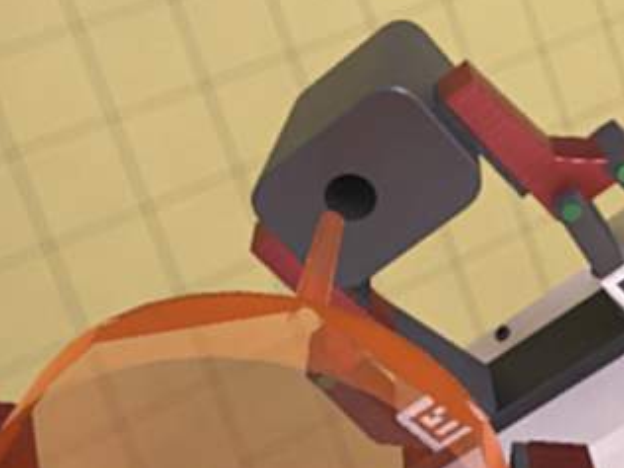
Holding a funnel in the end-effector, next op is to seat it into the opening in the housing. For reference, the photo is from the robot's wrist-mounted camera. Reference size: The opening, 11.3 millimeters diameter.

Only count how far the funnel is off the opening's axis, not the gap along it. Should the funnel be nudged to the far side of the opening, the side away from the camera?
No
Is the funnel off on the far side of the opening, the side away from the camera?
Yes
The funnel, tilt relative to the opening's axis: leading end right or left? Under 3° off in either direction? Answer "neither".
neither
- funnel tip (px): (331, 221)
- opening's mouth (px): (350, 197)
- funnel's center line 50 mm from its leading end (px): (288, 392)
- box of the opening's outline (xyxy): [324, 173, 376, 221]
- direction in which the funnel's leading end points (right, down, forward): [0.04, -0.33, 0.94]
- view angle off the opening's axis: 28.7°
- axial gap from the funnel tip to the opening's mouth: 6.1 mm
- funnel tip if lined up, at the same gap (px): (347, 211)
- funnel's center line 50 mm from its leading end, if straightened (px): (288, 392)
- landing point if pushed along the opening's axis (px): (335, 207)
